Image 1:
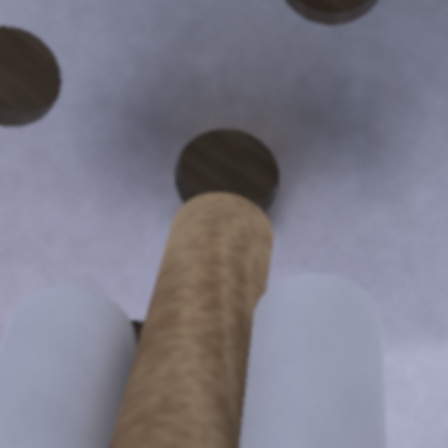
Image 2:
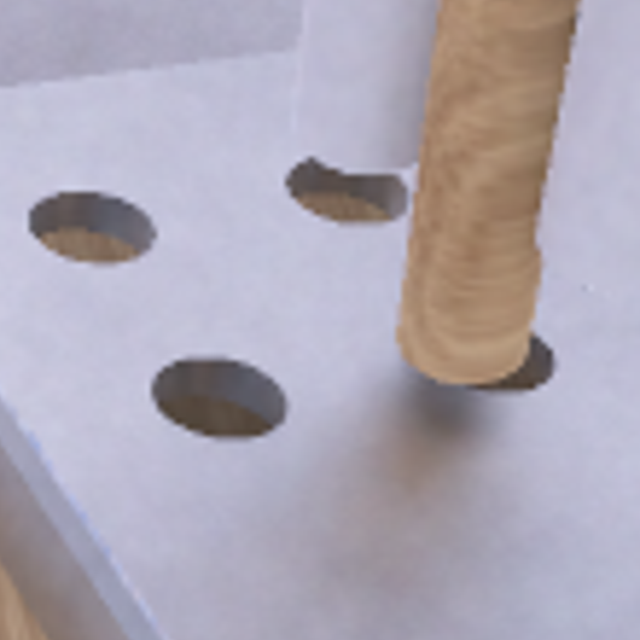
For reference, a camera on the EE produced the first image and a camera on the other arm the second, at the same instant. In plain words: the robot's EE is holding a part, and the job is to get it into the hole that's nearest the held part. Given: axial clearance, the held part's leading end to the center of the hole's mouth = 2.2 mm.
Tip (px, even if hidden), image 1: [223, 227]
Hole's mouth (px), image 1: [227, 177]
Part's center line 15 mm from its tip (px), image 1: [202, 326]
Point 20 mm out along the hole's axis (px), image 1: [201, 275]
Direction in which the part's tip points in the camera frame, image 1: [0.06, -0.39, 0.92]
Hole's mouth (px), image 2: [488, 352]
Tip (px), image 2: [460, 352]
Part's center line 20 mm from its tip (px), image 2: [489, 162]
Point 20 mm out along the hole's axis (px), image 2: [545, 151]
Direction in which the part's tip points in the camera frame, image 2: [0.05, 0.67, 0.74]
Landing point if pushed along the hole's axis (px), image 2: [454, 373]
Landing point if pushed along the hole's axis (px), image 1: [226, 217]
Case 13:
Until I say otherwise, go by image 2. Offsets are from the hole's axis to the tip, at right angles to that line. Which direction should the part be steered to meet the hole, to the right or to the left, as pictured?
It should be steered to the right.
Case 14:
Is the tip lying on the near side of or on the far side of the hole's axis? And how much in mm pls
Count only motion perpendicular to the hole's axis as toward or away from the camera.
4.2 mm to the near side
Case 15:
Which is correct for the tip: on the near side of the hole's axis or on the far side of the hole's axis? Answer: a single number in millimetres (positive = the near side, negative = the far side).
4.2
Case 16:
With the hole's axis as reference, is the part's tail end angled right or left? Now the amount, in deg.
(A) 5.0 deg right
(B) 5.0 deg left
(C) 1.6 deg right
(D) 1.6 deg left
B
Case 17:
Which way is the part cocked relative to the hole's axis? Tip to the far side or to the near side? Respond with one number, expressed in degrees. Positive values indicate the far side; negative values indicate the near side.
7.8
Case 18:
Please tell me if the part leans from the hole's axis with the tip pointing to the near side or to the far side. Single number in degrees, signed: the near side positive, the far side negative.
-7.8
